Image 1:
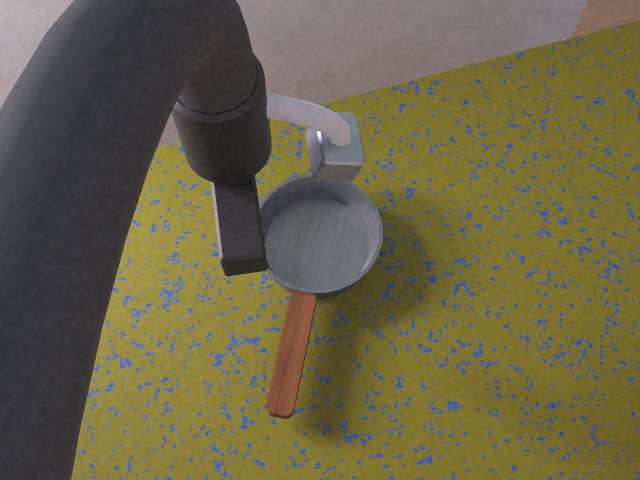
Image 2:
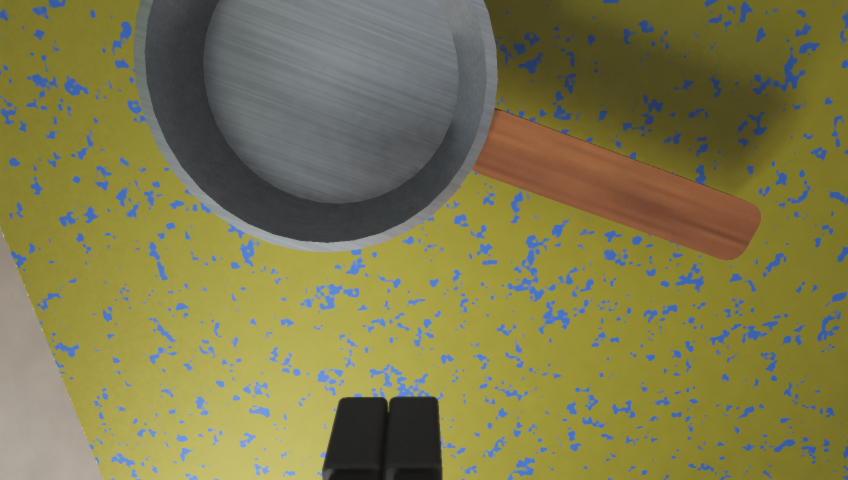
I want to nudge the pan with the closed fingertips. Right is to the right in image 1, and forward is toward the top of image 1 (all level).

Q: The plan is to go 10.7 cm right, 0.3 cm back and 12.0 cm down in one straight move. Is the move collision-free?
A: No.
